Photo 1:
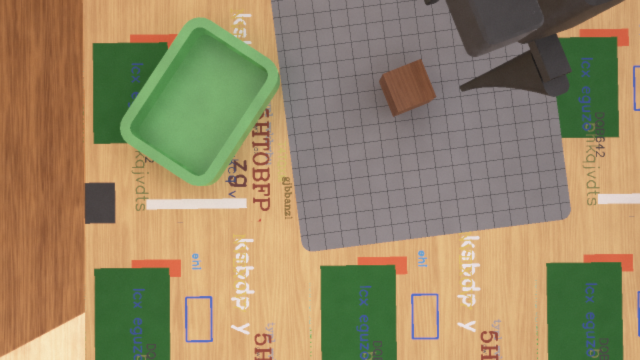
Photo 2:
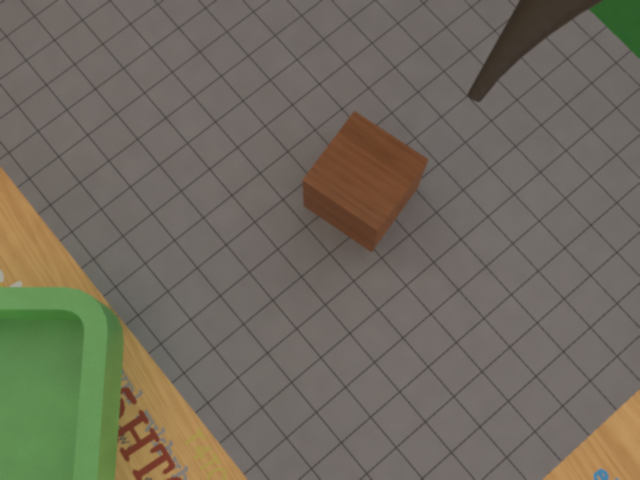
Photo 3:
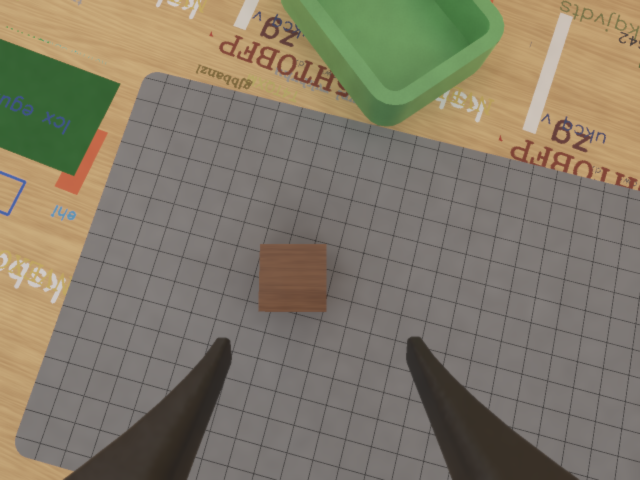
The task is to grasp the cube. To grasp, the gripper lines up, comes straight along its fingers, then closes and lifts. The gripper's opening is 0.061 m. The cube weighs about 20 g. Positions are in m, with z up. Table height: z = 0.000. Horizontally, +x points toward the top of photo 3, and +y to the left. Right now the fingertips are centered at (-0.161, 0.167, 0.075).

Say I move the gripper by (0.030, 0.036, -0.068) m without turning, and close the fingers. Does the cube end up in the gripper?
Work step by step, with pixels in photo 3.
Open fingertips: (196, 273) and (309, 272)
Their height above the table: 0.007 m
Way in: a finger hits the cube at (313, 305).
Answer: No

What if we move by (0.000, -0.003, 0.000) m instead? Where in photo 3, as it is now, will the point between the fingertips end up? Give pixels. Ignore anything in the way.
(328, 349)

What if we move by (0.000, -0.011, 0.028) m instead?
(358, 365)

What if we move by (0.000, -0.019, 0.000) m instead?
(374, 349)

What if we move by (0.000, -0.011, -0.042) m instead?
(343, 335)

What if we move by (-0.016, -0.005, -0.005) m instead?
(332, 392)

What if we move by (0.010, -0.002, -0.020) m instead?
(324, 317)
